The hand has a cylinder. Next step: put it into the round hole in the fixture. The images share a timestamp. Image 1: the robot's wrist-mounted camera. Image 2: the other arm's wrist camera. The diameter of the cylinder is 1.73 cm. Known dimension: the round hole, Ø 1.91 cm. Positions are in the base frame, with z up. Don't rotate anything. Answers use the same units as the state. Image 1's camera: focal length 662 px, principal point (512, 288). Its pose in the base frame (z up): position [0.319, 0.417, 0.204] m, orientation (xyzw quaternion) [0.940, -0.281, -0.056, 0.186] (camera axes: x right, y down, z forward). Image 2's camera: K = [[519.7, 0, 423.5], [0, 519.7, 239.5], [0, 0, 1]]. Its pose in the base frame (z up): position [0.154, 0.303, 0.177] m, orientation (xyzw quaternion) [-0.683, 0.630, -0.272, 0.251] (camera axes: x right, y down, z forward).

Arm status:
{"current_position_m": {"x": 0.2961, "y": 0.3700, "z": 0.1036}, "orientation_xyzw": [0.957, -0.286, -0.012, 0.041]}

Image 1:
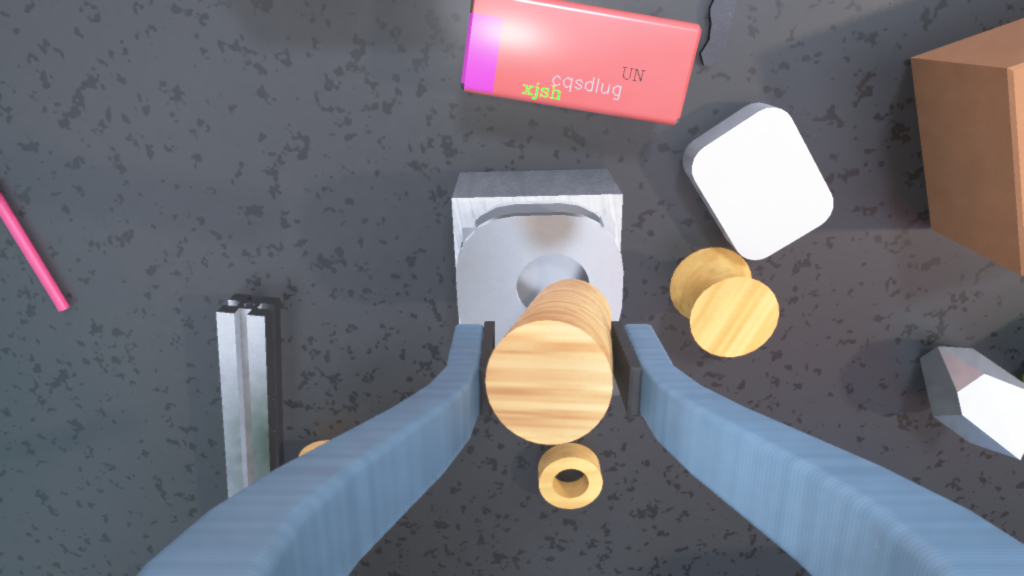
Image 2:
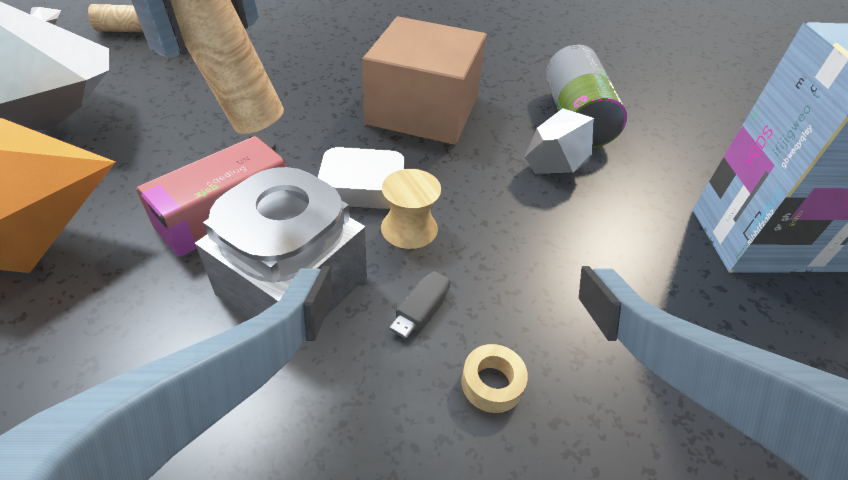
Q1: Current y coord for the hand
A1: 0.3700
